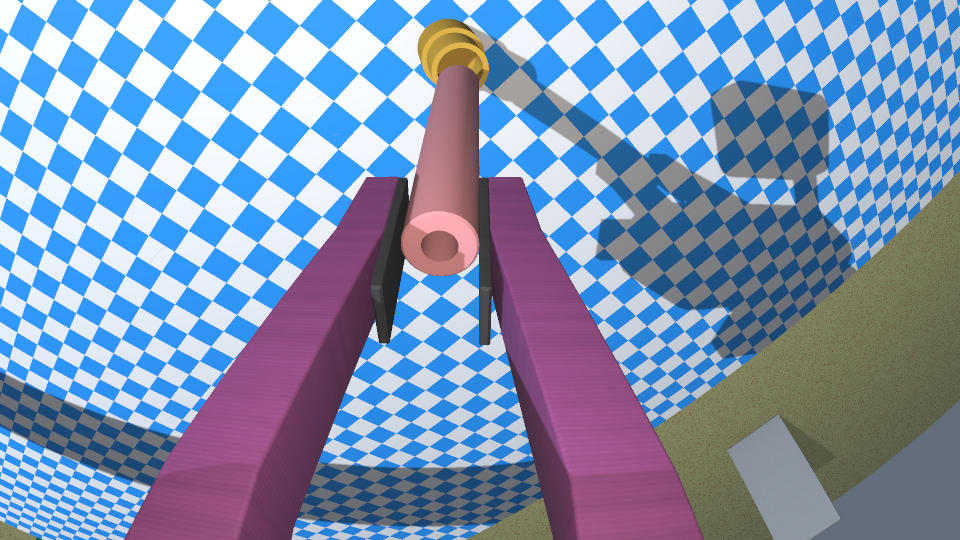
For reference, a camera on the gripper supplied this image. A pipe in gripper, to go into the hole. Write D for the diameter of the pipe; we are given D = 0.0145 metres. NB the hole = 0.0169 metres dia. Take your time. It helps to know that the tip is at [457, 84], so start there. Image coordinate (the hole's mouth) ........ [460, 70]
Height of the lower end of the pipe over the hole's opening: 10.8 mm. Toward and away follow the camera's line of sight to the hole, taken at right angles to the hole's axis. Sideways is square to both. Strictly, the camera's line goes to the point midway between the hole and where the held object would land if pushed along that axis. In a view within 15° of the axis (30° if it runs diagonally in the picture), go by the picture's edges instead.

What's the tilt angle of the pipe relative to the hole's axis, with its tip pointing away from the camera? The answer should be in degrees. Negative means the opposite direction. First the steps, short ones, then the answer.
Tip at [457, 84]
50 mm back along its center line: [451, 141]
If it were straight, that would be at [487, 144]
The difference has a component of 17.8 px closer to the camera
At about 3.4 px/mm, that's 17.8 / 3.4 = 5.2 mm
Its tail end leans asin(5.2 / 50) = 6° that way, so its tip points farther from the camera
Answer: 6
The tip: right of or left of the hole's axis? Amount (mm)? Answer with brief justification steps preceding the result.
Tip at [457, 84], hole at [460, 70]
Gap along the axis ≈ 10.8 mm
Pushed straight in, it lands at [453, 75]
Its miss has a component of 8.8 px left
Scale that way ≈ 2.76 px/mm
Offset = 8.8 / 2.76 = 3.2 mm
Answer: left, 3.2 mm
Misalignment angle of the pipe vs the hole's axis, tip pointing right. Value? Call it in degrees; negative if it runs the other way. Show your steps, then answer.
Tip at [457, 84]
50 mm back along its center line: [451, 141]
If it were straight, that would be at [487, 144]
The difference has a component of 30.8 px left
At about 3.83 px/mm, that's 30.8 / 3.83 = 8.0 mm
Its tail end leans asin(8.0 / 50) = 9° that way, so its tip points right
Answer: 9
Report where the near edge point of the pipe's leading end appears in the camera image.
[448, 66]
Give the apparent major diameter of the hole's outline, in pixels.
46 px
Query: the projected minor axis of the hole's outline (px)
43 px
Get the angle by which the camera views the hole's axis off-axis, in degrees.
19 deg
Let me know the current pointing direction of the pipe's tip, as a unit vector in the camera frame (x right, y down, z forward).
[0.00, -0.61, 0.80]
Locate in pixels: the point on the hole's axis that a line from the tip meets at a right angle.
[465, 78]
